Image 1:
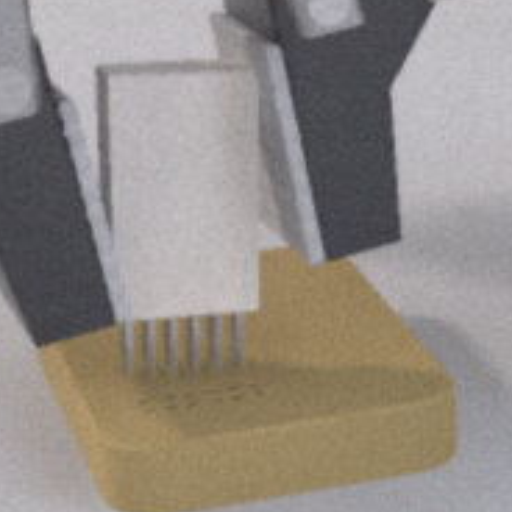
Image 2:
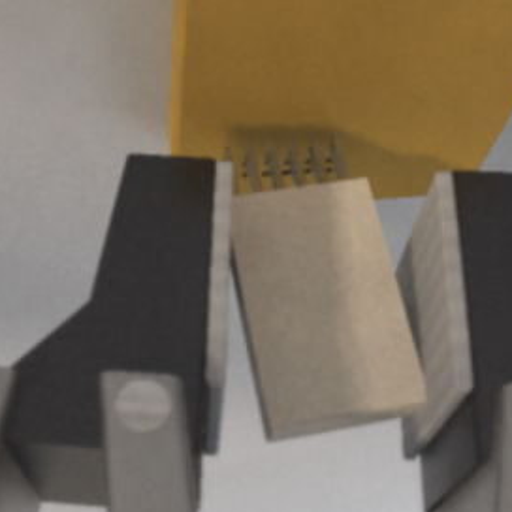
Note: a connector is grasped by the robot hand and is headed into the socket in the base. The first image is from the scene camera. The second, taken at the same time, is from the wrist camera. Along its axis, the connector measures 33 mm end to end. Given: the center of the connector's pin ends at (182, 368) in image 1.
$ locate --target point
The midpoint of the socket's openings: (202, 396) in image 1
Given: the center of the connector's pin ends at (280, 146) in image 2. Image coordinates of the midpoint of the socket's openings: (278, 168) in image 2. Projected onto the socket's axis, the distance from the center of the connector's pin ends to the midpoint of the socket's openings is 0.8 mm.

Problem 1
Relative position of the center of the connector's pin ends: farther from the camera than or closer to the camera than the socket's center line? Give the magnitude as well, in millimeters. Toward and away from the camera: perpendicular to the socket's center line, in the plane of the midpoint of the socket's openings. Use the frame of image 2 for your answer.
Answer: Closer, 7 mm

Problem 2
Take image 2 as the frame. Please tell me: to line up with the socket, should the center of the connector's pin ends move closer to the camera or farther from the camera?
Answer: Farther

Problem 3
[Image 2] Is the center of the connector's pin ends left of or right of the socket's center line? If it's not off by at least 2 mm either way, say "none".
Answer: none

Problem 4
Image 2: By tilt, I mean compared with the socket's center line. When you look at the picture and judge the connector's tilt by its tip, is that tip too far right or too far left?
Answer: The tip is too far left.

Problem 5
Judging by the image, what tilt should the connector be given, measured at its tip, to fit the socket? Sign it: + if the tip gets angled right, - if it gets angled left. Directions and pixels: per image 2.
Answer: 5°

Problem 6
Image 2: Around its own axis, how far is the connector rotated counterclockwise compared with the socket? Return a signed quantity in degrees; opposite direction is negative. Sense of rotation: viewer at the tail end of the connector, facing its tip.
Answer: +2

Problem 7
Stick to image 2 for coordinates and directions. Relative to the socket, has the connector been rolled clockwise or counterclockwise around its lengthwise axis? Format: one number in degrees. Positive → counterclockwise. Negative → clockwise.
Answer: +2
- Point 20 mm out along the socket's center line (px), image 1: (185, 221)
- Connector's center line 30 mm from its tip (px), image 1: (177, 99)
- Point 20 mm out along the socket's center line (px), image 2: (298, 321)
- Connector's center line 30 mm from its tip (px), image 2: (339, 391)
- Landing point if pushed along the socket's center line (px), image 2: (279, 141)
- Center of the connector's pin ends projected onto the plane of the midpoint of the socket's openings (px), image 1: (183, 375)

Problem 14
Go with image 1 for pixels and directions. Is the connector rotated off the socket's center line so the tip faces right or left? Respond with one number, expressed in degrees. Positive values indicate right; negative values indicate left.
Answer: -4
